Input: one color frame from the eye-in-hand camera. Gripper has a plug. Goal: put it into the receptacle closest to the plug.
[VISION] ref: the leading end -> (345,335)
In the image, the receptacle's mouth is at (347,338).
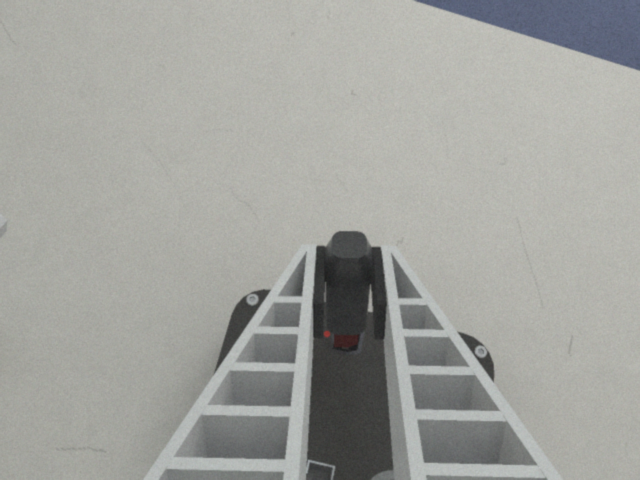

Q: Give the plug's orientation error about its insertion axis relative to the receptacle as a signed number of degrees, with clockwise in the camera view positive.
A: -11°
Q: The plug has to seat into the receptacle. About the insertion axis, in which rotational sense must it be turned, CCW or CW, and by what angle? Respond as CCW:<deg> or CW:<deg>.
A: CW:11
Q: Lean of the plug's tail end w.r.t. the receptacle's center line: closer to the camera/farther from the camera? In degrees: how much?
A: Farther, 4°
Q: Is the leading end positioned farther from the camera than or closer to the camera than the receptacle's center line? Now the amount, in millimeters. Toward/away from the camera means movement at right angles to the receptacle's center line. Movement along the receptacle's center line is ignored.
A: Closer, 2.2 mm
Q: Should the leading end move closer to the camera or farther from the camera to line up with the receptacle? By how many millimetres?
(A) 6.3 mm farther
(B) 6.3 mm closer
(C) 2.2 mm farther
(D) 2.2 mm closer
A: C
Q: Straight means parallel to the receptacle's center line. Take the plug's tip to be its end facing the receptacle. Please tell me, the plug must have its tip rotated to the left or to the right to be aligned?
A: To the left.
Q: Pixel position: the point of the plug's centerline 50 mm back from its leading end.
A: (348,252)
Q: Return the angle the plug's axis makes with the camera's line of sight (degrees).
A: 24°
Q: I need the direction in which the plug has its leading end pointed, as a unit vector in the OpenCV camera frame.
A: [0.02, 0.53, 0.85]
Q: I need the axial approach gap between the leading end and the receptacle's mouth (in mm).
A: 9.4 mm
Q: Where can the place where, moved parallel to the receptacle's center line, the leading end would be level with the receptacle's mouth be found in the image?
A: (342,344)
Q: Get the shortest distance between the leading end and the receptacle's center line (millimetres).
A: 2.3 mm
